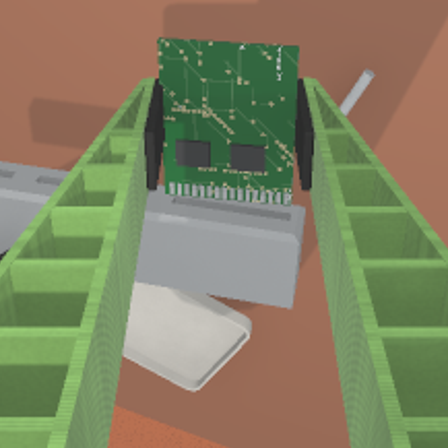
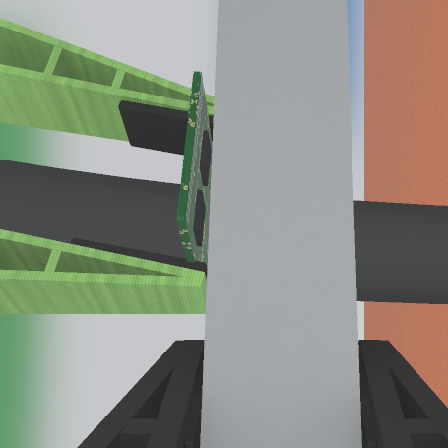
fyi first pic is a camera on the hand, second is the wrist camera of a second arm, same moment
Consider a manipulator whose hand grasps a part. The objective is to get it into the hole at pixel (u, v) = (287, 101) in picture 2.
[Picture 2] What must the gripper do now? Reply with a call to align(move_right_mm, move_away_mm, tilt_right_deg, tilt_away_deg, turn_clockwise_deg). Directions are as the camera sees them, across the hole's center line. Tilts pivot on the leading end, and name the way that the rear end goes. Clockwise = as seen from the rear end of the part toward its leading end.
align(18.1, -4.2, 0, 2, 2)
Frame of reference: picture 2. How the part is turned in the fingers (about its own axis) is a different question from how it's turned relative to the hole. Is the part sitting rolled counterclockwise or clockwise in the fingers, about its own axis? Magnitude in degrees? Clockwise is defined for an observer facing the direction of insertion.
Clockwise, 9°
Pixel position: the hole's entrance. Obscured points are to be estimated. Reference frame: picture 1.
(231, 208)
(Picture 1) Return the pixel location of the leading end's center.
(227, 198)
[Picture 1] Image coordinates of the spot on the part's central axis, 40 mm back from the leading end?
(227, 58)
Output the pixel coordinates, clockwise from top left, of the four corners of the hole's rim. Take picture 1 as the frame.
(174, 195), (291, 213), (290, 220), (171, 202)
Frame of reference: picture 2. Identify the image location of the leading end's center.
(189, 142)
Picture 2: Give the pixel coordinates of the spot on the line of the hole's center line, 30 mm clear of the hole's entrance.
(287, 187)
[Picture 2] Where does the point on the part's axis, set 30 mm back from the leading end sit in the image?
(204, 219)
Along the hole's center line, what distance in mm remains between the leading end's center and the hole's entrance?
16.3 mm
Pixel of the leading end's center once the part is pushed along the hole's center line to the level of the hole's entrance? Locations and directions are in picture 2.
(178, 90)
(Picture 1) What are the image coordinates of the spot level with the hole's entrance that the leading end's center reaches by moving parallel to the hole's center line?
(225, 247)
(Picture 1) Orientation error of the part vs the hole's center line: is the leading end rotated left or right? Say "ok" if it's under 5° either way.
ok
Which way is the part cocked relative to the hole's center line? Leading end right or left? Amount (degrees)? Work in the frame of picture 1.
Right, 2°
